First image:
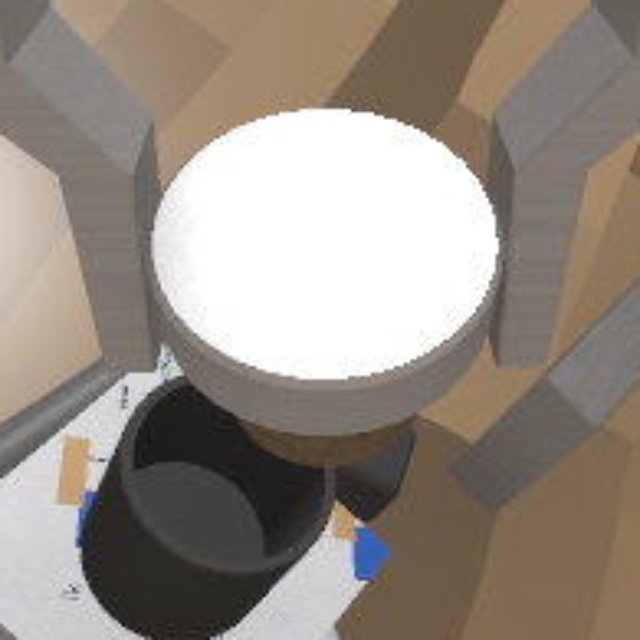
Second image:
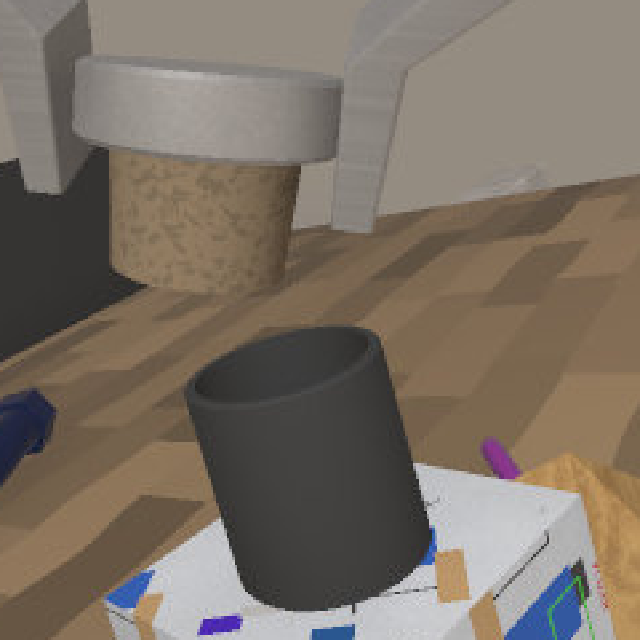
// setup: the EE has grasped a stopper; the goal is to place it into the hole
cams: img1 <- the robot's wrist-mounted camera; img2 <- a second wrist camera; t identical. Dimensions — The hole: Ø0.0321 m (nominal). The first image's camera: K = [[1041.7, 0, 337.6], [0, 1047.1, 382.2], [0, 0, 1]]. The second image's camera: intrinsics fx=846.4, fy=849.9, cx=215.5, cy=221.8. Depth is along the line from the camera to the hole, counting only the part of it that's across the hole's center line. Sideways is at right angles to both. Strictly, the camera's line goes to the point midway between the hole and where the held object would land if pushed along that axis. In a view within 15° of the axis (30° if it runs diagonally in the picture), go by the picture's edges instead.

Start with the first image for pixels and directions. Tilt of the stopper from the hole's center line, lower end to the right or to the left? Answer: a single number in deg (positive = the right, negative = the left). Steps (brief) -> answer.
Lower end at [326, 378]
30 mm back along its center line: [325, 250]
If it were straight, that would be at [410, 262]
The difference has a component of 76.8 px to the left
At about 7.94 px/mm, that's 76.8 / 7.94 = 9.7 mm
Its top leans asin(9.7 / 30) = 19° that way, so its lower end points to the right
So: 19
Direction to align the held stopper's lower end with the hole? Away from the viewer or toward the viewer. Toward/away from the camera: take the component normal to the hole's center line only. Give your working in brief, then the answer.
The first image: lower end at [326, 378], hole at [232, 466]
The second image: lower end at [197, 266], hole at [280, 362]
Let g be the gap along the axis, d the offset away from the first image's camera, and s the offset to the right in the first image
s ≈ 4.1 mm
In the first image it looks 18.7 mm out along the axis: 0.51 g + 0.86 d - 0.02 s = 18.7
In the second image it looks 19.3 mm out along the axis: 0.95 g - 0.22 d + 0.2 s = 19.3
Solving: g = 21.6 mm, d = 9.1 mm
So: Toward
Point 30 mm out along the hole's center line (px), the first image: [294, 374]
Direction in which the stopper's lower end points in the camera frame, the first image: [0.00, 0.53, 0.85]
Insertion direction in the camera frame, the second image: [0.28, 0.95, 0.13]
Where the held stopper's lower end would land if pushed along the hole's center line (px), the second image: [231, 383]
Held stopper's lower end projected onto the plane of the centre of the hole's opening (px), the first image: [280, 441]
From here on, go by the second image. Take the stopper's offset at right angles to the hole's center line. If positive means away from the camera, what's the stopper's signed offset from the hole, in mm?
-3.7 mm
